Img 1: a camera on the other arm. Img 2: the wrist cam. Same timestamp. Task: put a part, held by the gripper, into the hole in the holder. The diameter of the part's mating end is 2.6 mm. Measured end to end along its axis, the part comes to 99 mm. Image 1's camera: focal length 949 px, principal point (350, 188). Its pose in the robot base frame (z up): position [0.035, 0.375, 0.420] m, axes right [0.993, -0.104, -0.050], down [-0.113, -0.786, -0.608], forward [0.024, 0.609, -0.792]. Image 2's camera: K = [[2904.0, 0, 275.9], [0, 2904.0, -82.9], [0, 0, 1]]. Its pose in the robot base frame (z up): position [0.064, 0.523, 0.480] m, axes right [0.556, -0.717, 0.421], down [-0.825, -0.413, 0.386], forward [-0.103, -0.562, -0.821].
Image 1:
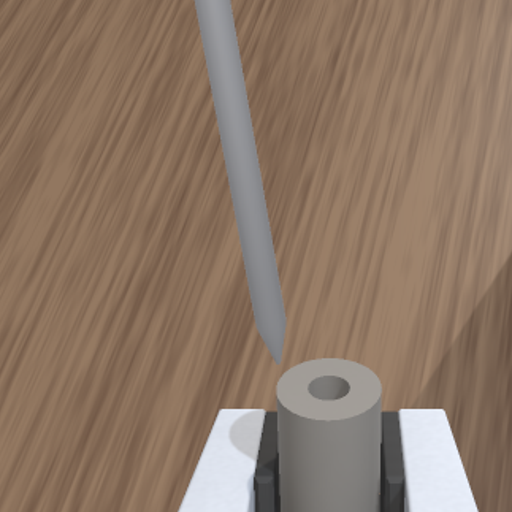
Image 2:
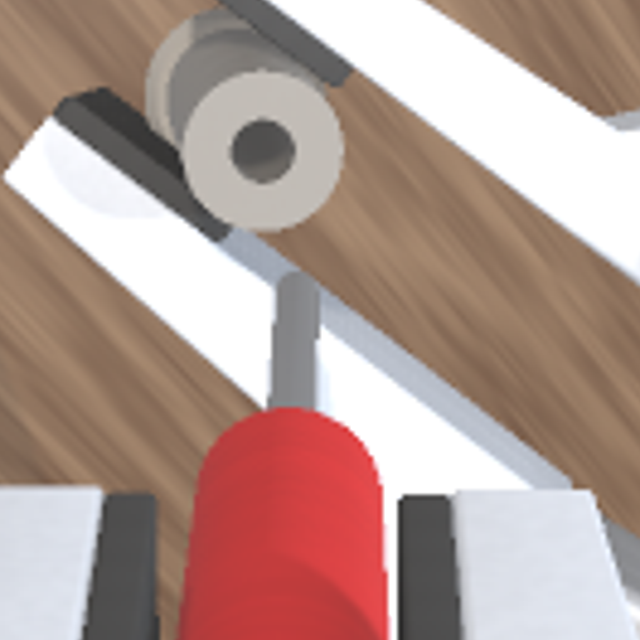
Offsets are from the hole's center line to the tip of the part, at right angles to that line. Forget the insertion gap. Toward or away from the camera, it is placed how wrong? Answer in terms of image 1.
Too much toward the camera

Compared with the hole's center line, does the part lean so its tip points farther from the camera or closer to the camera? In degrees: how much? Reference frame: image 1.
Closer, 1.6 deg

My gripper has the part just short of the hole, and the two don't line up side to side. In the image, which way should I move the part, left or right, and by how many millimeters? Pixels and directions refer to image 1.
Right, 4.6 mm

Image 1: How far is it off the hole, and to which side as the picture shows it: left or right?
4.6 mm to the left
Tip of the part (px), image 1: (278, 363)
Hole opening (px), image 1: (328, 387)
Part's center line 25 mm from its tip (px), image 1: (228, 90)
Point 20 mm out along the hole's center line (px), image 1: (326, 196)
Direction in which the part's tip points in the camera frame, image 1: [0.13, 0.92, 0.37]
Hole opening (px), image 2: (263, 151)
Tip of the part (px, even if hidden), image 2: (297, 275)
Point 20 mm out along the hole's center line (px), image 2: (288, 202)
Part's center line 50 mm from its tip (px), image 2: (285, 586)
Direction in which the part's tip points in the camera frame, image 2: [0.02, -0.15, 0.99]
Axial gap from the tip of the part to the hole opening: 6.4 mm
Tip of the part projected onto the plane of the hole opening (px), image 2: (289, 256)
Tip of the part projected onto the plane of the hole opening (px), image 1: (280, 422)
